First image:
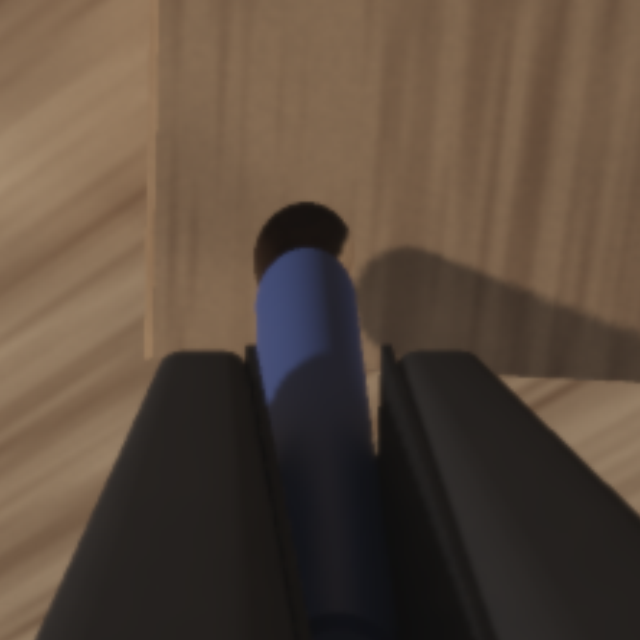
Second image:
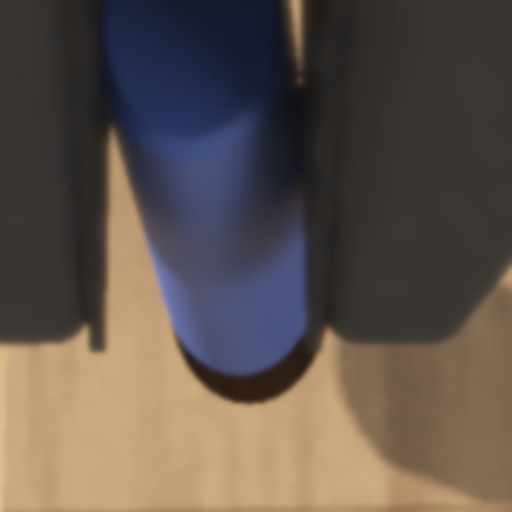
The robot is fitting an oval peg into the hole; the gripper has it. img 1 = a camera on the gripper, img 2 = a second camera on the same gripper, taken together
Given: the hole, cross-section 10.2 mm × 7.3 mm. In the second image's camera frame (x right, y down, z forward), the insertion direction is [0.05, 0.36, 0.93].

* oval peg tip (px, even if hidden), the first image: (305, 300)
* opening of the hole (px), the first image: (304, 260)
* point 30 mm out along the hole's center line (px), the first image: (329, 600)
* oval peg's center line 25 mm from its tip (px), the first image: (328, 592)
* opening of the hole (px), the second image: (249, 292)
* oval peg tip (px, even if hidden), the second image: (240, 267)
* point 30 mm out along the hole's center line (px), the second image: (200, 71)
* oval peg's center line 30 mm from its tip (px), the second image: (192, 30)
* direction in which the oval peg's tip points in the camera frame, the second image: [0.05, 0.36, 0.93]
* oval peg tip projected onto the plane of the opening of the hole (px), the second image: (246, 294)
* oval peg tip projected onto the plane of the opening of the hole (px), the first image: (302, 261)

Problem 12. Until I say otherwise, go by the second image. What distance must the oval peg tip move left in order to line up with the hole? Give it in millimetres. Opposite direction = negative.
-0.1

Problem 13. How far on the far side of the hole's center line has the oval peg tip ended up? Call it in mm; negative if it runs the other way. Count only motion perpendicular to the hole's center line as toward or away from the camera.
0.0

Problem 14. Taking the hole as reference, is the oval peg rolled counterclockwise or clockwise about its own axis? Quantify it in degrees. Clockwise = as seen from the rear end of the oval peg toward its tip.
0 degrees
